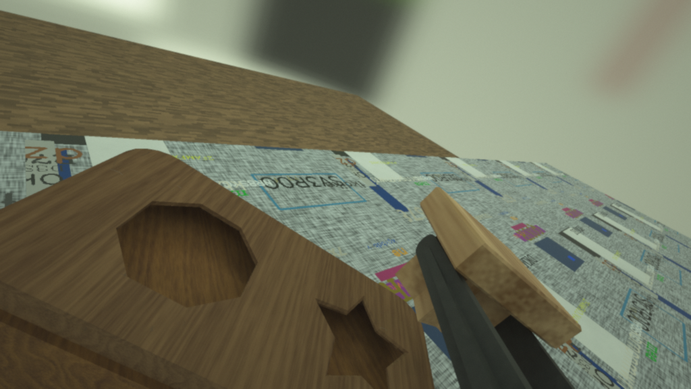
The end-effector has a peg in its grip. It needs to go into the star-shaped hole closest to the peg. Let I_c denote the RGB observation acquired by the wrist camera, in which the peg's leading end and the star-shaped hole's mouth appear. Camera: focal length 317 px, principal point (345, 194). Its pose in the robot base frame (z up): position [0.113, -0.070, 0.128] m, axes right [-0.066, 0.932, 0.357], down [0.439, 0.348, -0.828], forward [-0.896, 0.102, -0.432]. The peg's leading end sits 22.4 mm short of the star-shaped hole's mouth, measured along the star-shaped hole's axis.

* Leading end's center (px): (429, 307)
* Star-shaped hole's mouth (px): (363, 342)
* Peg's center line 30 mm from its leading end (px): (481, 262)
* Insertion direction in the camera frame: [-0.58, 0.71, 0.39]
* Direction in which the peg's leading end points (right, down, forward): [-0.65, 0.71, 0.28]
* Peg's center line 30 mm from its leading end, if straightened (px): (480, 264)
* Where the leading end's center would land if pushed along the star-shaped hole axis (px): (396, 334)
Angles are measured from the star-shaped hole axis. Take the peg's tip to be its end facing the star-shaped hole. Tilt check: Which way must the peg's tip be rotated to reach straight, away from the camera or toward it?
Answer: The tip must be rotated 7.6° away from the camera.
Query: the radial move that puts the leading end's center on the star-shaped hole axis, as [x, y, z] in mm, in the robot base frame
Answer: [14.2, -18.2, 4.8]
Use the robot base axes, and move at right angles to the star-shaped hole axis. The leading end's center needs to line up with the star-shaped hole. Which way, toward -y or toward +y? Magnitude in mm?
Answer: -y, 18.2 mm
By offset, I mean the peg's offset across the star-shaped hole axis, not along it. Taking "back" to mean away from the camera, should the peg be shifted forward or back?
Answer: forward
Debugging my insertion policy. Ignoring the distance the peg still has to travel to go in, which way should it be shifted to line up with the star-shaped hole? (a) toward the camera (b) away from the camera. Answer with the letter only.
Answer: a
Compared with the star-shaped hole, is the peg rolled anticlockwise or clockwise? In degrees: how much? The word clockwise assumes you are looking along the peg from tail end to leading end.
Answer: 0.0°
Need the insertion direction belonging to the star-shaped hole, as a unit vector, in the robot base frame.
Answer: [0.00, -0.26, -0.97]
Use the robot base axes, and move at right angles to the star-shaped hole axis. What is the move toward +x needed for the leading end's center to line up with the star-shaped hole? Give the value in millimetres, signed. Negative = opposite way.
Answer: +14.2
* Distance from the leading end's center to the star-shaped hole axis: 23.6 mm
